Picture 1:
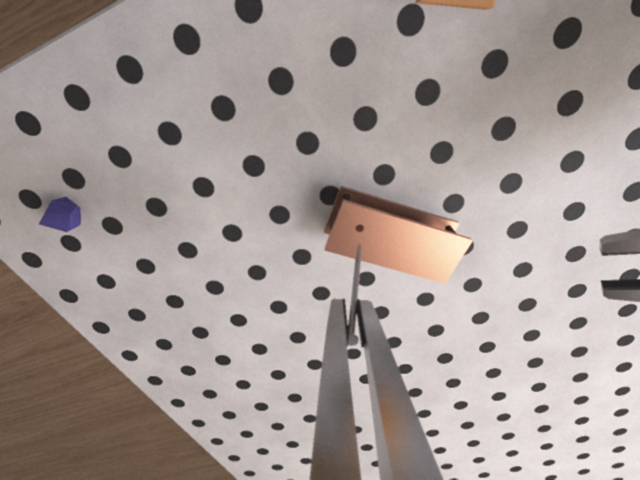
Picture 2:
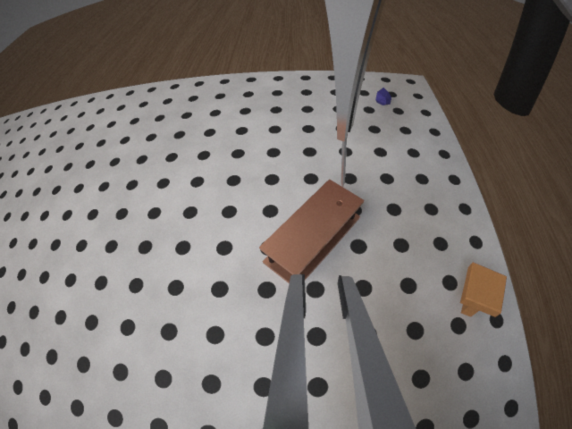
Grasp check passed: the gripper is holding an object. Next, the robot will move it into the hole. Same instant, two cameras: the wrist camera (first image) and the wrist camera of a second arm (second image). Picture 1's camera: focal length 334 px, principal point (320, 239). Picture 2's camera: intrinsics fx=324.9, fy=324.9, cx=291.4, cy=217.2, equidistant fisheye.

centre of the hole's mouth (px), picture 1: (359, 228)
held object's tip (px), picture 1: (359, 243)
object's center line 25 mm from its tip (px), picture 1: (356, 272)
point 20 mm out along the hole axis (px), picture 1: (363, 245)
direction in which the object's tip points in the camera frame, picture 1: [0.15, -0.59, 0.79]
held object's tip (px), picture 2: (342, 187)
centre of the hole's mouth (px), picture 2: (339, 203)
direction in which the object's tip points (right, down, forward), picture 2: [0.07, 0.71, 0.70]
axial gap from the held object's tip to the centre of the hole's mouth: 18.3 mm
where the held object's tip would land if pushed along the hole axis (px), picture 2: (340, 201)
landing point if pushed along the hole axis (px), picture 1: (356, 228)
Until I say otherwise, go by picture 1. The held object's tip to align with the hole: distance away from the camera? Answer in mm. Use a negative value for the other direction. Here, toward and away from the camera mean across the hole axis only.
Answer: +0.5
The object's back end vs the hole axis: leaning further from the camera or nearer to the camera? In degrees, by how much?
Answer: 4 degrees further
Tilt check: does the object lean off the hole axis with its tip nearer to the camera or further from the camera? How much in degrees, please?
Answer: 4 degrees nearer
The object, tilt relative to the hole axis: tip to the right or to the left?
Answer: right
